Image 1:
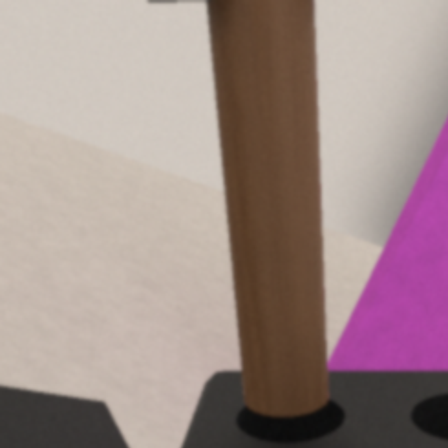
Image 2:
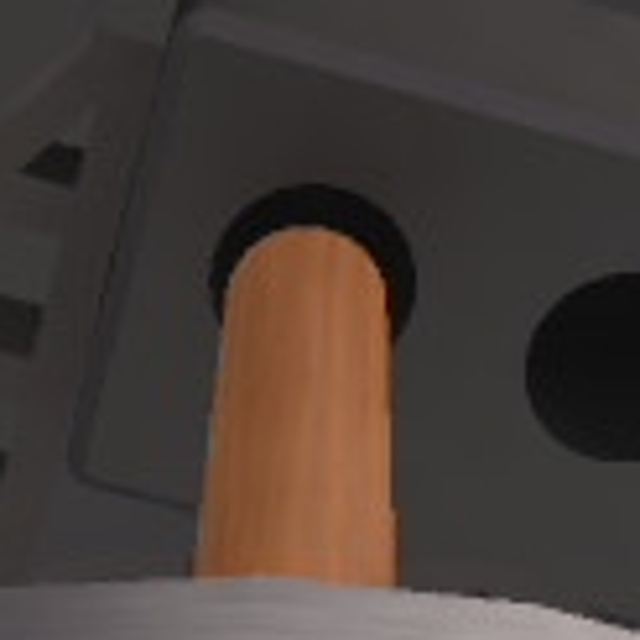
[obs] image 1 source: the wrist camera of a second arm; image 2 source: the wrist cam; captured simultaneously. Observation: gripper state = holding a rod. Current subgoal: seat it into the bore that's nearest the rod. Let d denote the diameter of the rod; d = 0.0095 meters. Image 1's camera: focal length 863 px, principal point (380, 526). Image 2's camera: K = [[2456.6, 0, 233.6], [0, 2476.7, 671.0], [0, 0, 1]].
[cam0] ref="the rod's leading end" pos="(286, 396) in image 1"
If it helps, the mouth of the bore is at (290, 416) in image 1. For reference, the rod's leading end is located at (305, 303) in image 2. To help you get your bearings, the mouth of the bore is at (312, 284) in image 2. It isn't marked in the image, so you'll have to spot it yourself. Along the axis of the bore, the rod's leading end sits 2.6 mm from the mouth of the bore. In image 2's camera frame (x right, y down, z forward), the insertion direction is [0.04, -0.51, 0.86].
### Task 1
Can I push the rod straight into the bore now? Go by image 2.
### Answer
Yes. It's lined up and straight, so guide it straight in.
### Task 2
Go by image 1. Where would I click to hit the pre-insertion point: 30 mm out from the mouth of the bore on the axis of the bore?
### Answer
(272, 133)
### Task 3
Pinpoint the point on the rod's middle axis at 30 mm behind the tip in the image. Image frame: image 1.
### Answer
(267, 102)
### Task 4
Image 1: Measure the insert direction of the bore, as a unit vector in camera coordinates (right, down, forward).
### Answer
[0.00, 0.82, 0.57]
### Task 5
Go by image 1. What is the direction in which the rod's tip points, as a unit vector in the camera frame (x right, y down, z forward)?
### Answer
[0.00, 0.83, 0.56]
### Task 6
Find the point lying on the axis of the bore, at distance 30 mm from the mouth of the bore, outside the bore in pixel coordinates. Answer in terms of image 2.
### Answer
(303, 512)
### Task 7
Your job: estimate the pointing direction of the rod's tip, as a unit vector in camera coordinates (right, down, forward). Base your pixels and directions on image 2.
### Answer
[0.04, -0.51, 0.86]
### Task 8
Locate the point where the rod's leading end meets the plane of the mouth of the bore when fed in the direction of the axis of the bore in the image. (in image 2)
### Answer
(306, 287)
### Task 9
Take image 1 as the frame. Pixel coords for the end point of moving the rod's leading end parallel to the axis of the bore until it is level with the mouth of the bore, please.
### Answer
(288, 417)
